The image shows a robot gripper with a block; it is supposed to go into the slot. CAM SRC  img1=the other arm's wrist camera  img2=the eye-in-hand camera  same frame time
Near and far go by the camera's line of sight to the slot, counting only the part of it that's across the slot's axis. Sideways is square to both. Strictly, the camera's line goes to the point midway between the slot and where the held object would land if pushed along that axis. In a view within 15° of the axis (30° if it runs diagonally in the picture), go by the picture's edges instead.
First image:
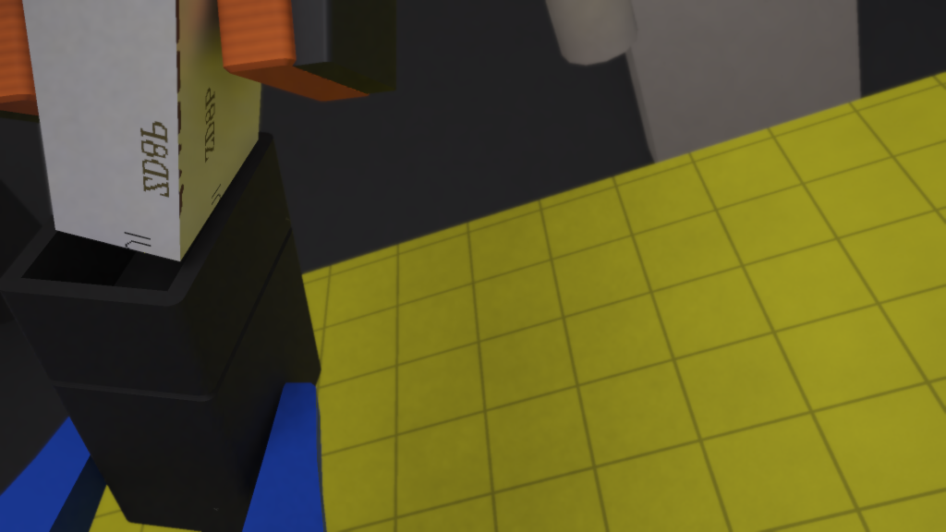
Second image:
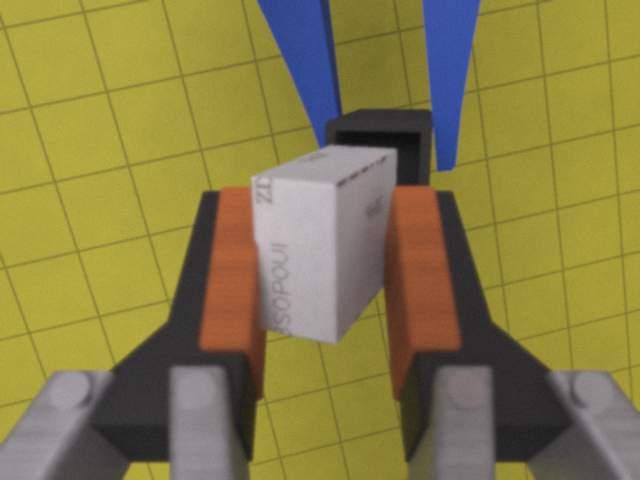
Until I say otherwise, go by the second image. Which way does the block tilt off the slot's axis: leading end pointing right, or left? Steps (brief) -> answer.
Leading end at (362,210)
20 mm back along its center line: (320,242)
If it were straight, that would be at (347,238)
The difference has a component of 27.7 px left
At about 6.27 px/mm, that's 27.7 / 6.27 = 4.4 mm
Its rear end leans asin(4.4 / 20) = 13° that way, so its leading end points right
Answer: right
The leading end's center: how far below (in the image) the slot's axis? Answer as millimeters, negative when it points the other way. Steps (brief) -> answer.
Leading end at (362,210), slot at (375,202)
Gap along the axis ≈ 2.1 mm
Pushed straight in, it lands at (364,207)
Its miss has a component of 5.8 px down in the image
Scale that way ≈ 5.06 px/mm
Offset = 5.8 / 5.06 = 1.1 mm
Answer: 1.1
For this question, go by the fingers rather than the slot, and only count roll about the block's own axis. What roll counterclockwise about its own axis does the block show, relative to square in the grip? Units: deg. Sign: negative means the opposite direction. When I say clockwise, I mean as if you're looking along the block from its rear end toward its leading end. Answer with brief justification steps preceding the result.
Across its leading end, its midline runs from (362,266) to (363,149)
Square in the fingers, that would run from (361,266) to (364,149)
So it's rolled about 1° counterclockwise
Answer: 1
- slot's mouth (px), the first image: (149,202)
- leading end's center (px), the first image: (167,183)
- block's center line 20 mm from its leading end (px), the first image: (162,20)
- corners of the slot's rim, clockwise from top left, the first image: (134,132), (255,140), (167,291), (20,277)
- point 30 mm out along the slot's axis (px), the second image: (354,246)
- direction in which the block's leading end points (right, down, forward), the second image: [0.41, -0.29, 0.87]
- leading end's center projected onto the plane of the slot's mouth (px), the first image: (171,198)
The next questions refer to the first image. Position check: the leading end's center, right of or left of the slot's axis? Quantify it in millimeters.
right, 2.5 mm
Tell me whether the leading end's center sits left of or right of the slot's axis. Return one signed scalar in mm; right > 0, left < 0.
2.5
